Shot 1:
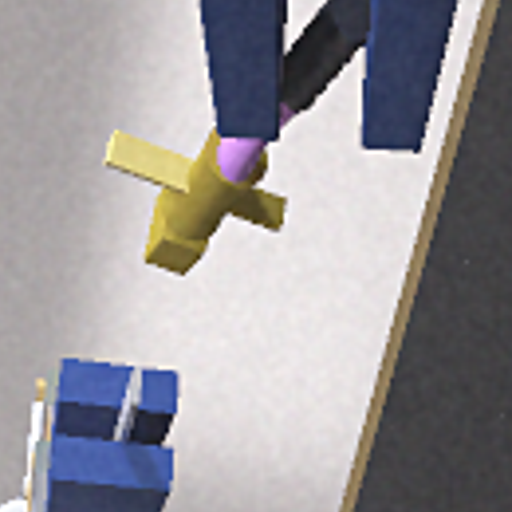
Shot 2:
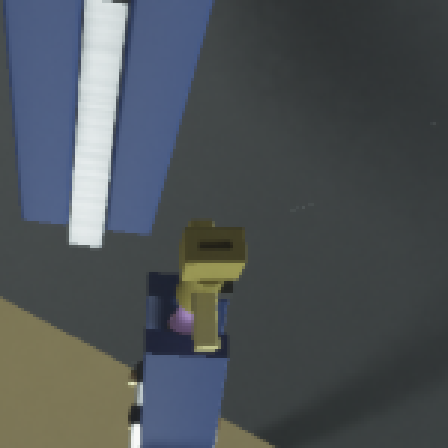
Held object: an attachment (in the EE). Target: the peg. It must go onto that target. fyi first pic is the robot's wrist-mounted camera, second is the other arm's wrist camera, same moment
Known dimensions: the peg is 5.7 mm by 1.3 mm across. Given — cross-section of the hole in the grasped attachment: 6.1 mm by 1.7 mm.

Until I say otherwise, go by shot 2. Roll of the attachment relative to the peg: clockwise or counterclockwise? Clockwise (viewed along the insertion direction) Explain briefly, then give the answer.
Across its leading end, its midline runs from [184, 245] to [245, 244]
Matched to the peg, that would run from [184, 241] to [245, 247]
So it's rolled about 7° clockwise
So: clockwise

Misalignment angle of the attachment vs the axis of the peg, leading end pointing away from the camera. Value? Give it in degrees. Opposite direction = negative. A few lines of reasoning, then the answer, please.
Leading end at [215, 244]
50 mm back along its center line: [186, 324]
If it were straight, that would be at [178, 366]
The difference has a component of 40.3 px away from the camera
At about 3.99 px/mm, that's 40.3 / 3.99 = 10.1 mm
Its rear end leans asin(10.1 / 50) = 12° that way, so its leading end points toward the camera
So: -12

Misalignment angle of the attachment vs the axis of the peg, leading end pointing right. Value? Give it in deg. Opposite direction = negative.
0

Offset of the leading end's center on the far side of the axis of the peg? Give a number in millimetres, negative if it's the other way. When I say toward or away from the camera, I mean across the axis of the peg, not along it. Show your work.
Shot 2: leading end at [215, 244], peg at [84, 241]
Shot 1: leading end at [170, 236], peg at [136, 385]
Let g be the gap along the axis, d the offset away from shot 2's camera, and s the offset to the right in shot 2
s ≈ 22.7 mm
In shot 2 it looks -2.2 mm out along the axis: 0.53 g - 0.84 d + 0.09 s = -2.2
In shot 1 it looks -1.4 mm across the axis (right is positive): 0.95 d - 0.31 s = -1.4
Solving: g = 1.4 mm, d = 5.9 mm
So: 5.9

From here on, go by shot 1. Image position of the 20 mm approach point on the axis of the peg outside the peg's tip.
[150, 338]

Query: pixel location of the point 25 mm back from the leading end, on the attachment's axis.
[230, 163]

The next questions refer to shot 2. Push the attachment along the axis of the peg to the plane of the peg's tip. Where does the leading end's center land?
[216, 241]

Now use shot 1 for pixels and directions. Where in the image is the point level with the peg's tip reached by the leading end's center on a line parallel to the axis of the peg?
[169, 239]

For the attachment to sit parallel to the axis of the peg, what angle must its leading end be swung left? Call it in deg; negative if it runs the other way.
-11

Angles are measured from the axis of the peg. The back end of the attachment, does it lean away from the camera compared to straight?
Yes

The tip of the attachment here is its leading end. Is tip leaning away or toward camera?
toward
